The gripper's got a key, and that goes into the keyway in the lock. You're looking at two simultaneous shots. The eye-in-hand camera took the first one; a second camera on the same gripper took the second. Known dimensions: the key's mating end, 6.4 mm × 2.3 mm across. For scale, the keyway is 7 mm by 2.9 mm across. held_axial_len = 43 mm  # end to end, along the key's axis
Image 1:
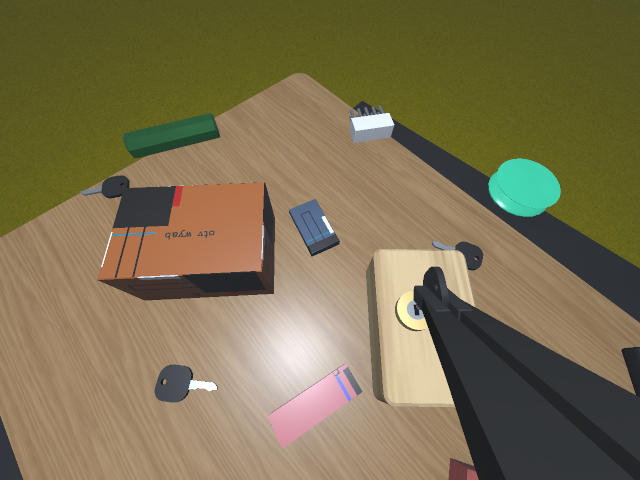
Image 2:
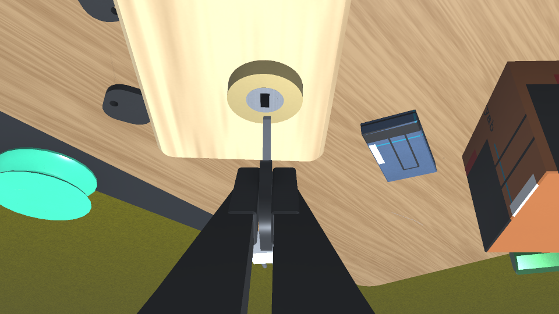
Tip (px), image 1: (417, 306)
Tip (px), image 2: (267, 117)
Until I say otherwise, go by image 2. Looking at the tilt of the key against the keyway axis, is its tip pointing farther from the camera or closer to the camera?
Closer
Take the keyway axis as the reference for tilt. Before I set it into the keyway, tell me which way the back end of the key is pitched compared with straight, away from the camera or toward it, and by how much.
Away from the camera by 2°
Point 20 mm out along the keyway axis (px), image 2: (262, 150)
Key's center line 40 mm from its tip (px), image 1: (440, 285)
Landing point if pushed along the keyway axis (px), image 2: (267, 102)
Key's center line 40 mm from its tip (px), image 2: (266, 233)
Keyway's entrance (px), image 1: (416, 309)
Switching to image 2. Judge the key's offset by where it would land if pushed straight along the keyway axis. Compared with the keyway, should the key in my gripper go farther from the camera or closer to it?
It should go closer to the camera.
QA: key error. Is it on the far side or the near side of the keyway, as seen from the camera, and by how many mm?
Far side, 1.0 mm
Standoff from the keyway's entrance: 6.4 mm
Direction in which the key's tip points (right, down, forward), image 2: [-0.01, -0.84, 0.55]
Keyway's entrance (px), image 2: (264, 100)
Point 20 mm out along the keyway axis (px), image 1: (427, 302)
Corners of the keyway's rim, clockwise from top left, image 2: (260, 93), (269, 93), (269, 107), (260, 107)
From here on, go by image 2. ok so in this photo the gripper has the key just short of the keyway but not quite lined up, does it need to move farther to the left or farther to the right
farther to the left
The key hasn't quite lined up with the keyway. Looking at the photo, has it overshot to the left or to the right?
It has overshot to the right.
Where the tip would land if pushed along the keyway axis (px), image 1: (414, 308)
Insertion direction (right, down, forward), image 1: [-0.01, 0.43, 0.90]
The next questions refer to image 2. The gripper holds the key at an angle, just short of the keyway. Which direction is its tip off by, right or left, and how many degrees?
Left, 2 degrees
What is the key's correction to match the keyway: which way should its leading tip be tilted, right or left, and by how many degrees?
Right, 2 degrees
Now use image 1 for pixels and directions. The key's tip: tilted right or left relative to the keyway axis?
Right
